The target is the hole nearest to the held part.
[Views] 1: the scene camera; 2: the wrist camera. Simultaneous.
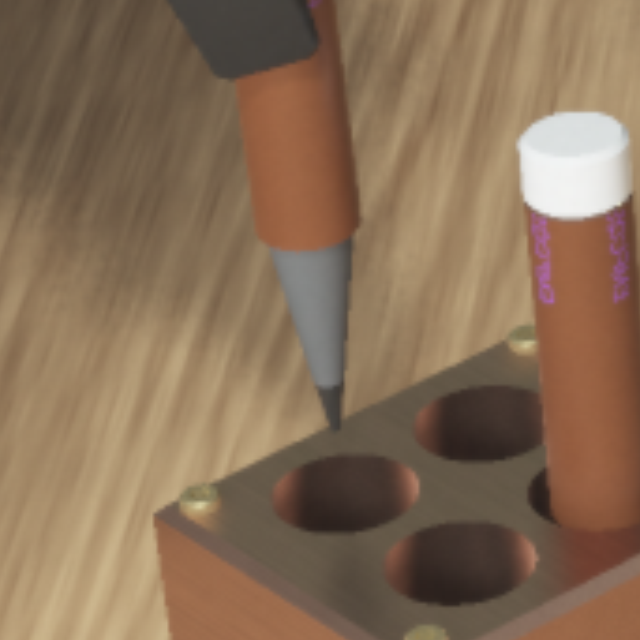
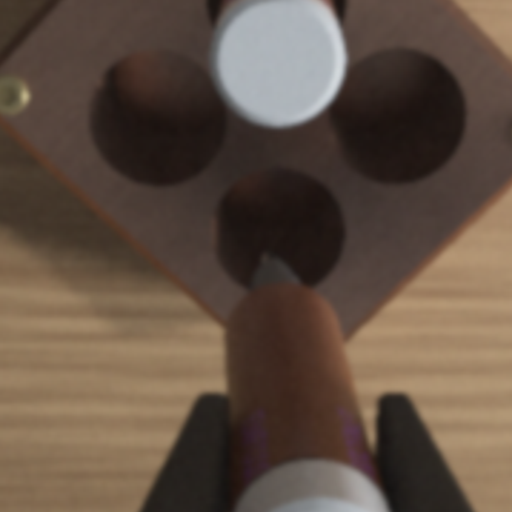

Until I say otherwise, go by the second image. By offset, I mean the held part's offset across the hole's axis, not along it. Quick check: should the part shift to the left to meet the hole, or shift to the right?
It should shift to the right.

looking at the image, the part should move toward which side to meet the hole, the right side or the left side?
the right side

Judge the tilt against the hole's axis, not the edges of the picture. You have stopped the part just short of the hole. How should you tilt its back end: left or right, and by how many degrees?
Left, 3°

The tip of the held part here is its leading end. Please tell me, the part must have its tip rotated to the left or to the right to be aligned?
To the right.
